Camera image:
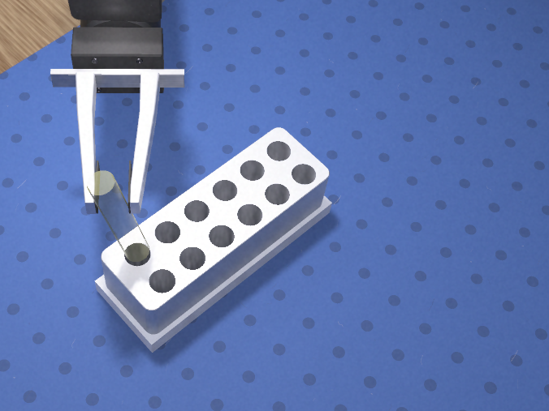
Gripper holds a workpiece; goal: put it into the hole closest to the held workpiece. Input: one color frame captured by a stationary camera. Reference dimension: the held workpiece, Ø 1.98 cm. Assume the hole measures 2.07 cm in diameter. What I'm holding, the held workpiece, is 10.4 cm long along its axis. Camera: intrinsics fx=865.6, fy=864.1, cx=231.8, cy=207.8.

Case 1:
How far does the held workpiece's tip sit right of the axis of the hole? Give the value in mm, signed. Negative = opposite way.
0.4

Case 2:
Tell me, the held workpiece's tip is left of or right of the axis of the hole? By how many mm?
Right, 0.4 mm

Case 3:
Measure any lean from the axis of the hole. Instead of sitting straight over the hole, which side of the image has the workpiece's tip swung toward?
Right

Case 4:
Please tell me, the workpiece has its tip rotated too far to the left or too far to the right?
Too far to the right.

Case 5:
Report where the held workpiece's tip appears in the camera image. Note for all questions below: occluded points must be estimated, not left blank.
(137, 251)

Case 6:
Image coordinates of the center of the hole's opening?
(137, 254)

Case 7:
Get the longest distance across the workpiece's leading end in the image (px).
23 px

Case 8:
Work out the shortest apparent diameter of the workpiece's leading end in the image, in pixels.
19 px

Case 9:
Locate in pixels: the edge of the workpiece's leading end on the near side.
(138, 261)

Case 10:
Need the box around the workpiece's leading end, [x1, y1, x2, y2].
[126, 241, 148, 261]

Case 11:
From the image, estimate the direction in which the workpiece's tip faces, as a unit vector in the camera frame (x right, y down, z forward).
[0.15, 0.49, 0.86]

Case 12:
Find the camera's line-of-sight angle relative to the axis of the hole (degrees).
28°

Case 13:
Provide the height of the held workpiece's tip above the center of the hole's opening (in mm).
5.7 mm

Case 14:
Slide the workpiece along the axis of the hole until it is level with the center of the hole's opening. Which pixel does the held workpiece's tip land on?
(137, 254)
